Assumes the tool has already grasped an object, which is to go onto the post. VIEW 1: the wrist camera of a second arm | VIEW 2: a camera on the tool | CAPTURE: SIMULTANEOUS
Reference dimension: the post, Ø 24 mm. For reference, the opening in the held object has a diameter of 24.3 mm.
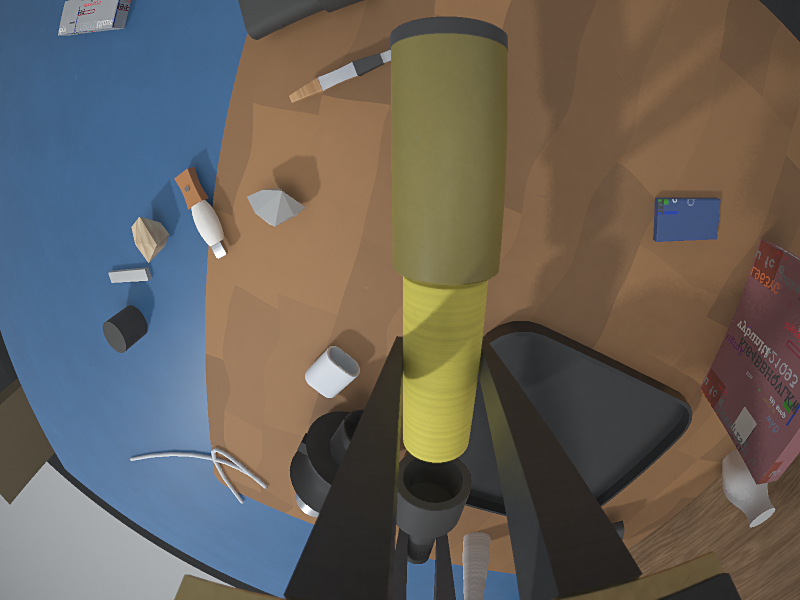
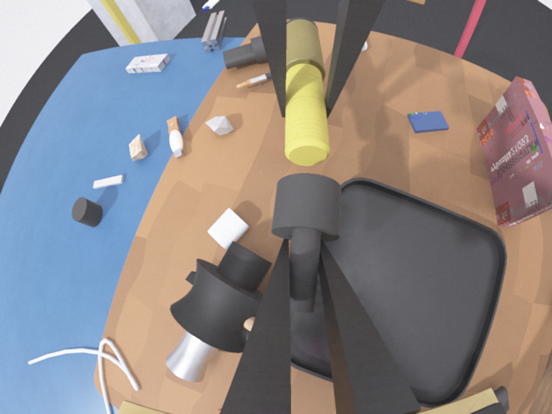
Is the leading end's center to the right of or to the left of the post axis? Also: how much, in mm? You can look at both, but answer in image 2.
0.2 mm right
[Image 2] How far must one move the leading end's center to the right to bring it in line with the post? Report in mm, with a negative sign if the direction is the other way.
-0.2
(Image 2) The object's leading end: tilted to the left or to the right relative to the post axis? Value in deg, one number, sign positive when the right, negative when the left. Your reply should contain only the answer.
5
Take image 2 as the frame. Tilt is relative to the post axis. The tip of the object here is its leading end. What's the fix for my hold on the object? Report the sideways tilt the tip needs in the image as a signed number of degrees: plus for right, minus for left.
-5°
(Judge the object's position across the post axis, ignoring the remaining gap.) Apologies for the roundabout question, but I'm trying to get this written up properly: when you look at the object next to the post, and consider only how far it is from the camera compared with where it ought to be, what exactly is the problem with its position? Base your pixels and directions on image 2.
It's too close to the camera
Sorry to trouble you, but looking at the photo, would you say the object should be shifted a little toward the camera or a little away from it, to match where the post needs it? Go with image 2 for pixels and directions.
away
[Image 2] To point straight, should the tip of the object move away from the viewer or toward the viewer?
away
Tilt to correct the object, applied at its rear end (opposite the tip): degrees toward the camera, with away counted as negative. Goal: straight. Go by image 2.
2°
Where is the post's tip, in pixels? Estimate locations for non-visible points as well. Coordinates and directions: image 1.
[435, 442]
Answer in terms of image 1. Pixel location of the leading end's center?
[433, 478]
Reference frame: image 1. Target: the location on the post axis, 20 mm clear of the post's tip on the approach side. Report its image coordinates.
[432, 475]
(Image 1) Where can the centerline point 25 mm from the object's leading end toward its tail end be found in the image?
[425, 509]
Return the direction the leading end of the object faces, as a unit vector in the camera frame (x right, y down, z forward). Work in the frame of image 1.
[0.08, -0.89, -0.44]
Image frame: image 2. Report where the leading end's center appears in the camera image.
[309, 187]
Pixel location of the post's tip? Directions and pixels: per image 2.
[307, 156]
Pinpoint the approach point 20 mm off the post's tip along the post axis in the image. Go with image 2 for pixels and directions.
[308, 190]
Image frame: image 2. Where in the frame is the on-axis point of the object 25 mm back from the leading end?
[305, 237]
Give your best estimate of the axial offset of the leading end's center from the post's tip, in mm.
19.2
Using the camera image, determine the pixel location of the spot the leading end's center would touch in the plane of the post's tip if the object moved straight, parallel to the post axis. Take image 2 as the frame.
[308, 154]
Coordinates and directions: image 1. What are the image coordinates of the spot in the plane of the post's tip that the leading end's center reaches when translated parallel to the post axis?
[435, 445]
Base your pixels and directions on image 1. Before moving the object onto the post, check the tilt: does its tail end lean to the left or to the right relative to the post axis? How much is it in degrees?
5° left
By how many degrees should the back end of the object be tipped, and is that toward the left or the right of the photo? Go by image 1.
5°, toward the right.
